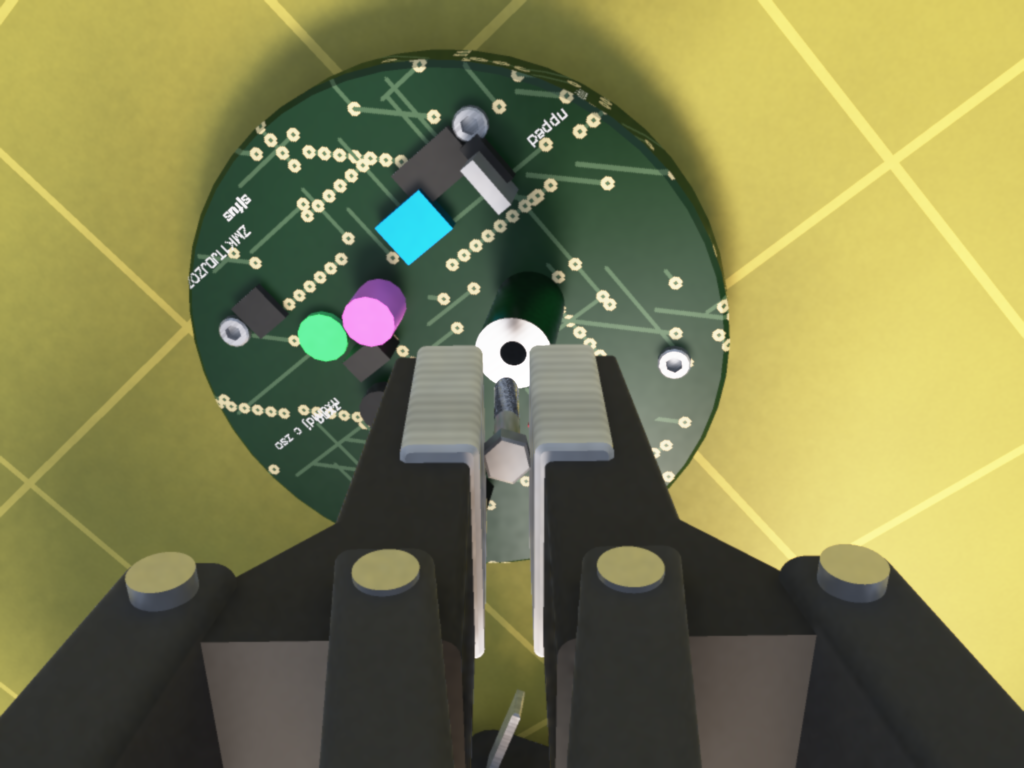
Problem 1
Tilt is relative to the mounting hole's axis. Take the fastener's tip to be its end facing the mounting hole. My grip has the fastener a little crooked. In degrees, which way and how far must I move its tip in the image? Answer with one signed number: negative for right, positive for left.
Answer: -6°

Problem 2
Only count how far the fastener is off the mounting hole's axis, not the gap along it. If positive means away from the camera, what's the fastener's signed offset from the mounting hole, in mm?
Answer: +1.9 mm

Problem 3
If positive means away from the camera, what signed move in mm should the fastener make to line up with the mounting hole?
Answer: -1.9 mm

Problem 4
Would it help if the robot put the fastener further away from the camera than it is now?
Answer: No

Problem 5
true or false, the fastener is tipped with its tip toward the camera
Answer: false

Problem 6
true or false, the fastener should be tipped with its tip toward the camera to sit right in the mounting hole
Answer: true

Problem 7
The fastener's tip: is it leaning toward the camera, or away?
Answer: away
